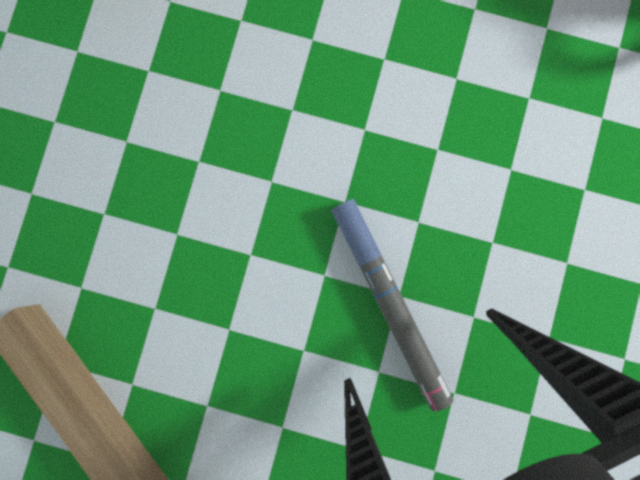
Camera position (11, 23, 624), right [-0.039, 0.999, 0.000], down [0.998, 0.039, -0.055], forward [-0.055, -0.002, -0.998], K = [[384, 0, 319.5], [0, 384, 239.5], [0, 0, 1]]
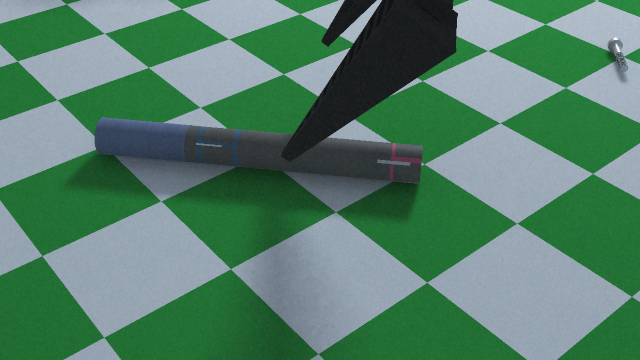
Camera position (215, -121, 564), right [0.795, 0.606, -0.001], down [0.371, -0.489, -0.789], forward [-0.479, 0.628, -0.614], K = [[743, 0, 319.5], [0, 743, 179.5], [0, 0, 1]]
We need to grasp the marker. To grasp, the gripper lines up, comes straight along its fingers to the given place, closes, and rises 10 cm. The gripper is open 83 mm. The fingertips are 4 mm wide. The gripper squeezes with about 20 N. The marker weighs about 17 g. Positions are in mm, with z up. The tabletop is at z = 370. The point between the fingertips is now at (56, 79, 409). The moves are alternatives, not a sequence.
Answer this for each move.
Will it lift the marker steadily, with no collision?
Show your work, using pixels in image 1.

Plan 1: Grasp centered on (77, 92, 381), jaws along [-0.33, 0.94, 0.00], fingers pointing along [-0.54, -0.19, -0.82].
Open fingertips: (364, 390) and (490, 350)
Their height above the table: 11 mm
Way in: clear.
The fingers overlap it by 8 mm from their tips.
Width at the pads: 15 mm
Once gripped, the pads press on it about 20° from head-on.
Weight: about 17 g
Center of mass: (391, 302)
The pads can hold that.
Answer: Yes

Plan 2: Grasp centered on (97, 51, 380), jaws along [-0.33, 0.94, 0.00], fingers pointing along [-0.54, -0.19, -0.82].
Open fingertips: (296, 421) and (423, 381)
Their height above the table: 10 mm
Way in: a finger hits the marker at (435, 391).
Answer: No
